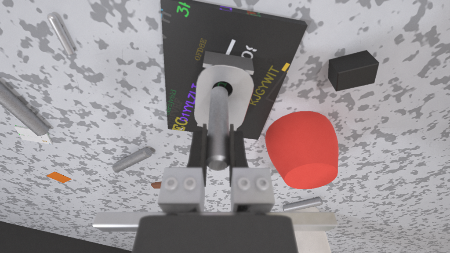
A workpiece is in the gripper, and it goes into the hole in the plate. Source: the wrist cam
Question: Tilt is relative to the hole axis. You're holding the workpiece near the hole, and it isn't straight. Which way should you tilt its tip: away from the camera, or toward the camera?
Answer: toward
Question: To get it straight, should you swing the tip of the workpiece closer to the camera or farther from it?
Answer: closer
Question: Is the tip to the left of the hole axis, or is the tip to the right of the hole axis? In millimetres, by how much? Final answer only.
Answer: Left, 2.4 mm
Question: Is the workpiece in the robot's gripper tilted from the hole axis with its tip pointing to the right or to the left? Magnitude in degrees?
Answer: Left, 1°
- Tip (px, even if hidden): x=219, y=92
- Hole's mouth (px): x=222, y=89
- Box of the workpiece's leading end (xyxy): [212, 87, 225, 97]
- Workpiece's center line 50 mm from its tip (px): x=218, y=141
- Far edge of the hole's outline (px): x=222, y=98
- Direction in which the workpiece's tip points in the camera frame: [-0.01, -0.70, 0.72]
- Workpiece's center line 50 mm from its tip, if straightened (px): x=216, y=143
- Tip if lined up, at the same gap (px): x=222, y=91
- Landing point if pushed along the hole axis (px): x=219, y=91
